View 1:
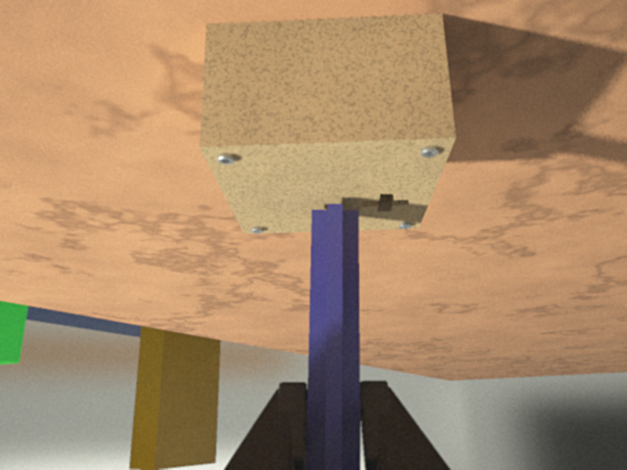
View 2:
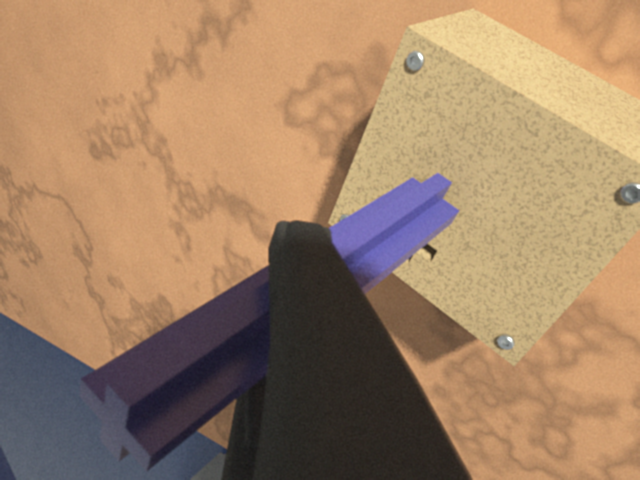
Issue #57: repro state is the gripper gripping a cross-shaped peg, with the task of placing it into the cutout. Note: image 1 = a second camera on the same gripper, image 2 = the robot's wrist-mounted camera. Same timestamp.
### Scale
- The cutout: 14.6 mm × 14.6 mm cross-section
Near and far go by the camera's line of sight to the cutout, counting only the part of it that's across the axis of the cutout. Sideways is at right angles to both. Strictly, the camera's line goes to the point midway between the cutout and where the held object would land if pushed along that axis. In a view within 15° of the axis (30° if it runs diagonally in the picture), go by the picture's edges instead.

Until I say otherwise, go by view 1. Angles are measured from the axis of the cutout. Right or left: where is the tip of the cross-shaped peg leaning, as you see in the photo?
right

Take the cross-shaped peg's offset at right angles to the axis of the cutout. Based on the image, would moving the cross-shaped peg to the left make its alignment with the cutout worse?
Yes
